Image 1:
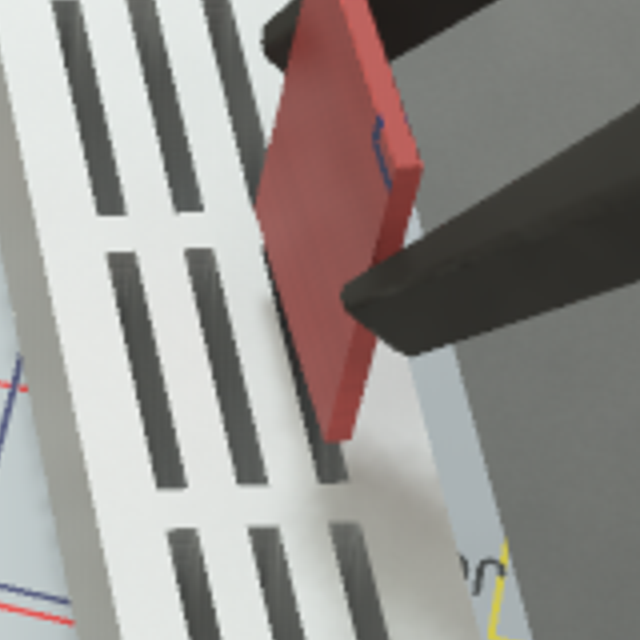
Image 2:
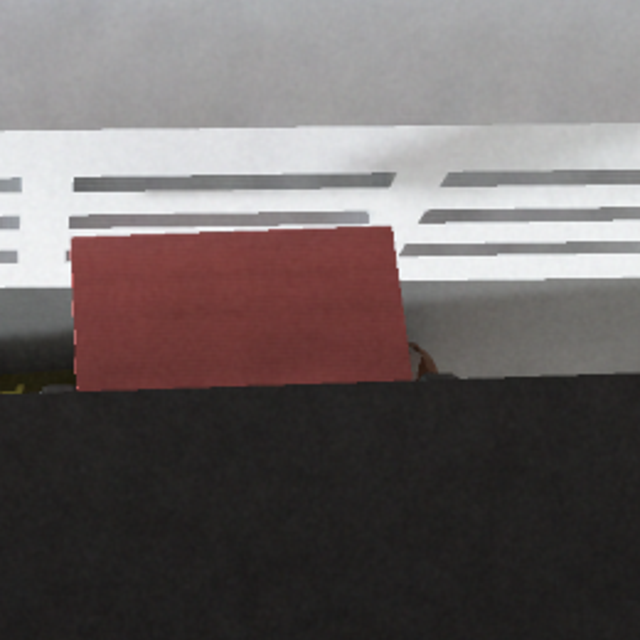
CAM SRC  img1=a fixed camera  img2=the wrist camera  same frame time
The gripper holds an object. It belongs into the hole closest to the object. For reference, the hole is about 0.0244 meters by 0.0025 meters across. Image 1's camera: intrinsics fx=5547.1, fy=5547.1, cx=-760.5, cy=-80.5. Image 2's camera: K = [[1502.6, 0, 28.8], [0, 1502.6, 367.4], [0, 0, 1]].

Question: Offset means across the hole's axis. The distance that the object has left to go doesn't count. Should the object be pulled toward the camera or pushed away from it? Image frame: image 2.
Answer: pulled
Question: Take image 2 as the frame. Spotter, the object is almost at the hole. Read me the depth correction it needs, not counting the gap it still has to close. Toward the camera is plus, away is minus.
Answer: +0.7 mm
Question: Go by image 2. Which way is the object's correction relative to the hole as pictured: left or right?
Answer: Right
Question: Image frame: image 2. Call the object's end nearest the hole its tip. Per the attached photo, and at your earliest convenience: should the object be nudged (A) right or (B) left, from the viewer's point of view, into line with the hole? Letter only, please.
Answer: A
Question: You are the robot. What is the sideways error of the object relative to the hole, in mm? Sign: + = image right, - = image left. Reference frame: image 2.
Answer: -0.6 mm
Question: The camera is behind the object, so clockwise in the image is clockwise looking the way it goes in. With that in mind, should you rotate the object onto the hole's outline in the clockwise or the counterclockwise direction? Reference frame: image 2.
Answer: Rotate it in the clockwise direction.
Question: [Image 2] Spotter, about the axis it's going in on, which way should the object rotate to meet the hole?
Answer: Clockwise
